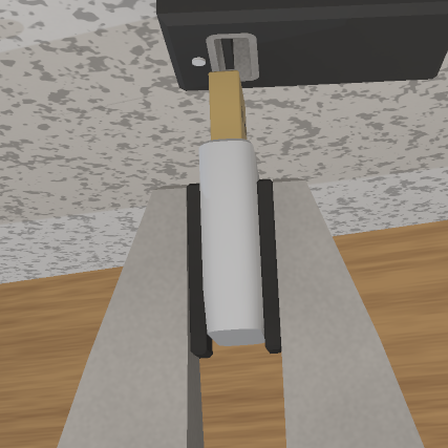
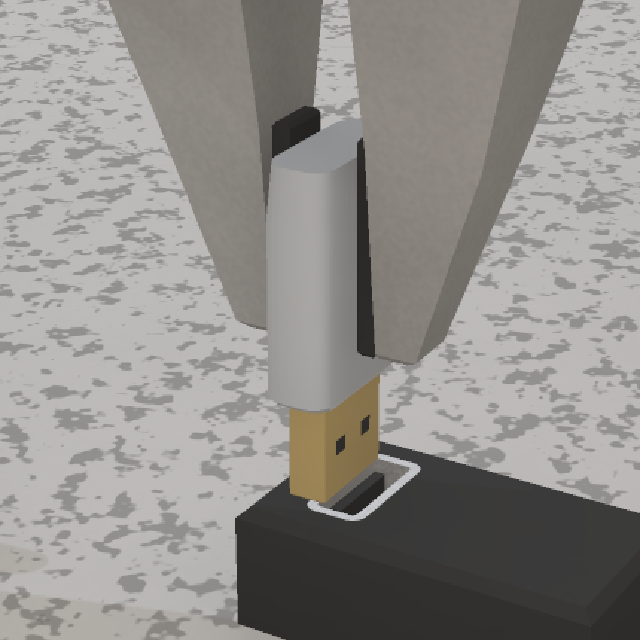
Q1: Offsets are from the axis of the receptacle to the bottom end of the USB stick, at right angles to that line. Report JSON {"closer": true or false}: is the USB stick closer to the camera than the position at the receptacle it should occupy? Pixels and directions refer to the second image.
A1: {"closer": true}
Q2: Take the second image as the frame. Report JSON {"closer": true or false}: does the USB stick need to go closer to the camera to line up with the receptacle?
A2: {"closer": false}
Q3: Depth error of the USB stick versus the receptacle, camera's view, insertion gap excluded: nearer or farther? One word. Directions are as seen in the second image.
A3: nearer
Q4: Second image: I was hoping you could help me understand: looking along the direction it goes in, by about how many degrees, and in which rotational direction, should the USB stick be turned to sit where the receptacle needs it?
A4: 1.6° clockwise
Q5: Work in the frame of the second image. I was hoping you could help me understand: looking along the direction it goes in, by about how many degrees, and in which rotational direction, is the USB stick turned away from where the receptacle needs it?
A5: 1.6° counterclockwise
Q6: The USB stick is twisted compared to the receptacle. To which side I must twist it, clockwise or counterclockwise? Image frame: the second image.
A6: Clockwise
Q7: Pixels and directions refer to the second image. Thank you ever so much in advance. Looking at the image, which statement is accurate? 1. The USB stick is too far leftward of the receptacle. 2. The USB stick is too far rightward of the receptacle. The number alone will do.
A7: 1
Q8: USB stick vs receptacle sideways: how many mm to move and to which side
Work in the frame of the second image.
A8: 3 mm, right
